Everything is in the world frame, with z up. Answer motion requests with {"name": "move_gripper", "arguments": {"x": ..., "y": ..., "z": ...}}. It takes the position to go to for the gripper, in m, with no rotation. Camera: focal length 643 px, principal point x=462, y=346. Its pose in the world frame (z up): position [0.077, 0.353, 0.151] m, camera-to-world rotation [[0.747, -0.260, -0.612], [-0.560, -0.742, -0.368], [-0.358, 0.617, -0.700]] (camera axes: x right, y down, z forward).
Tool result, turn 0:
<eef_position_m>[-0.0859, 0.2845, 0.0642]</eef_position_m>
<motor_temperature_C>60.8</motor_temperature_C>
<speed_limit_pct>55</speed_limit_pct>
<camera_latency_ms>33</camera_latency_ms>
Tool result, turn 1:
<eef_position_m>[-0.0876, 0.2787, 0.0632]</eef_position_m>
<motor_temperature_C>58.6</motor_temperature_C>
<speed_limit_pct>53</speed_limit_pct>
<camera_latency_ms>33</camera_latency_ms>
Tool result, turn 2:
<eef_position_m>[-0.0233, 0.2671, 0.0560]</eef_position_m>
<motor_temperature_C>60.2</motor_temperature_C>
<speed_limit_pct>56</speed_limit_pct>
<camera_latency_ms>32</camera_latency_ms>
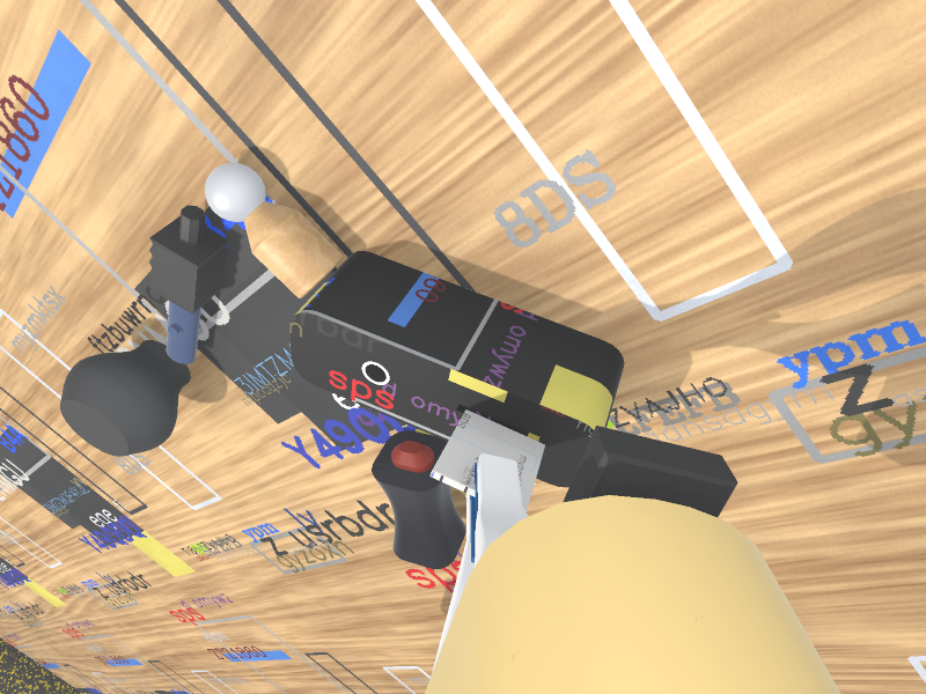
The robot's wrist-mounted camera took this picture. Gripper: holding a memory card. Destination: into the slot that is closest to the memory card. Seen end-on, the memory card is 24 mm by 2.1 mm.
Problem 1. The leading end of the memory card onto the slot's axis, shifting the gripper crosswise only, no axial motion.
{"name": "move_gripper", "arguments": {"x": -0.0251, "y": 0.2688, "z": 0.0560}}
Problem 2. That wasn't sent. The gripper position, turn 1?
[-0.0876, 0.2787, 0.0632]
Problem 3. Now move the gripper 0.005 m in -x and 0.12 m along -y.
{"name": "move_gripper", "arguments": {"x": -0.0283, "y": 0.1471, "z": 0.0560}}
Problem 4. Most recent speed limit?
56%
